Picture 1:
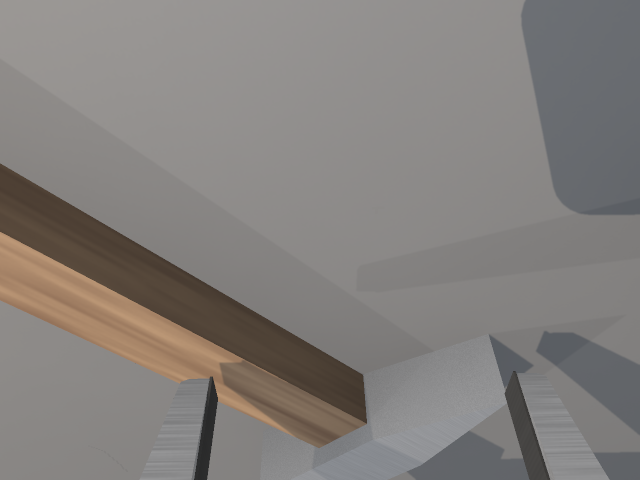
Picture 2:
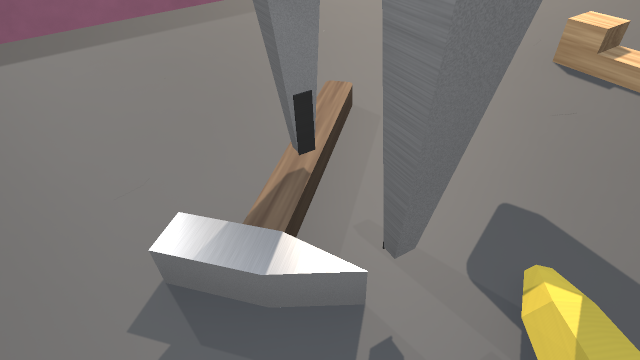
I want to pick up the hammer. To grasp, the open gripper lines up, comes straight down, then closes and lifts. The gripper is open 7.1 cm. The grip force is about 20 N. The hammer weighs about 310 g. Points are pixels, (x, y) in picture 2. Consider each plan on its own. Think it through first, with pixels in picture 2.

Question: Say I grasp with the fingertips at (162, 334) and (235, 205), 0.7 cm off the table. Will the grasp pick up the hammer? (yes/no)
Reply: Way in: clear.
The fingers overlap it by 1.6 cm from their tips.
Width at the pads: 2.2 cm
Once gripped, the pads press on it head-on.
Weight: about 310 g
Center of mass: (253, 246), 2.3 cm horizontally from the middle of where it's gripped
The pads can hold that.
Answer: yes

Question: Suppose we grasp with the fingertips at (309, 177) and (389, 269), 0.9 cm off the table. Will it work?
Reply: Way in: a finger hits the hammer at (300, 169).
Answer: No

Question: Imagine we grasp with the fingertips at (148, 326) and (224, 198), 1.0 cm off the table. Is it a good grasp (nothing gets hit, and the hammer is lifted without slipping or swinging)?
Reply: Way in: clear.
The fingers overlap it by 1.2 cm from their tips.
Width at the pads: 2.2 cm
Once gripped, the pads press on it head-on.
Weight: about 310 g
Center of mass: (253, 246), 2.7 cm horizontally from the middle of where it's gripped
The pads can hold that.
Answer: Yes.

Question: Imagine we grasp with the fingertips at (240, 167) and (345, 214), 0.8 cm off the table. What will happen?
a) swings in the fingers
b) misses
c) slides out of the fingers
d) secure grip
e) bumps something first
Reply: Way in: clear.
The fingers overlap it by 0.9 cm from their tips.
Width at the pads: 2.4 cm
Once gripped, the pads press on it about 15° from head-on.
Weight: about 310 g
Center of mass: (253, 246), 4.4 cm horizontally from the middle of where it's gripped
That's more twist than the pads can resist.
Answer: a
